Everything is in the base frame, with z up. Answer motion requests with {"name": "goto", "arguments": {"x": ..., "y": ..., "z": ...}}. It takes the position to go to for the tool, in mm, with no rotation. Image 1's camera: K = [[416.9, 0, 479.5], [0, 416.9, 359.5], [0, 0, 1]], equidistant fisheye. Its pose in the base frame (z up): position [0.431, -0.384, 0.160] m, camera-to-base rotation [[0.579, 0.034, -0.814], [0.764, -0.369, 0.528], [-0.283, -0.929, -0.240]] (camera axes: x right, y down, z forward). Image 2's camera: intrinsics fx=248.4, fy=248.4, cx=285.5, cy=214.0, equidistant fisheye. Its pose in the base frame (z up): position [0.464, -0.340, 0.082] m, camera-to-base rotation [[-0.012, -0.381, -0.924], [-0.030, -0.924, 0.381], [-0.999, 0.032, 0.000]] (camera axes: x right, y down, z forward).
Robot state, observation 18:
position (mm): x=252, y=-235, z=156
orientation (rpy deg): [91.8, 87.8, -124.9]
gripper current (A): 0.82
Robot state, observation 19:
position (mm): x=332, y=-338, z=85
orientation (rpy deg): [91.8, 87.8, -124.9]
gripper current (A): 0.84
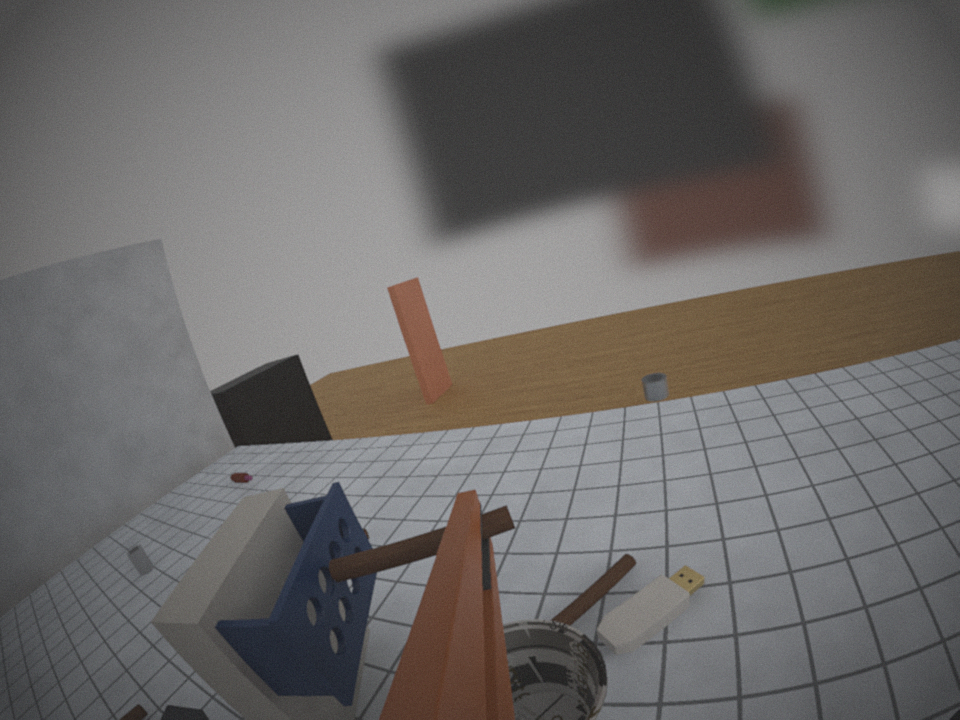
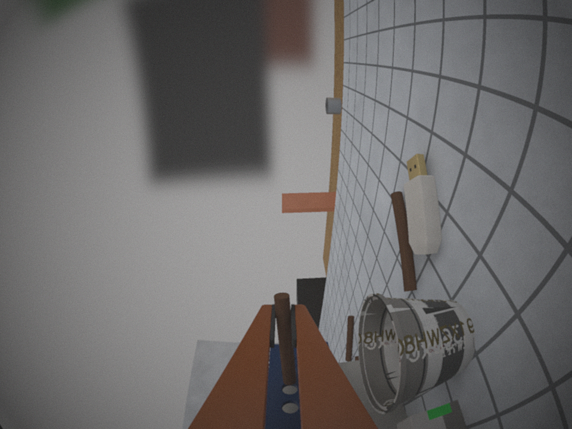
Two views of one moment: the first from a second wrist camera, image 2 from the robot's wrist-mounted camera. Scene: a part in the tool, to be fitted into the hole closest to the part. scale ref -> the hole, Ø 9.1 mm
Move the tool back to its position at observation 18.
{"name": "goto", "arguments": {"x": 252, "y": -235, "z": 156}}

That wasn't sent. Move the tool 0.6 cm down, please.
{"name": "goto", "arguments": {"x": 332, "y": -338, "z": 79}}

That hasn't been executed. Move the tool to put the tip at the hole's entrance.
{"name": "goto", "arguments": {"x": 335, "y": -342, "z": 85}}
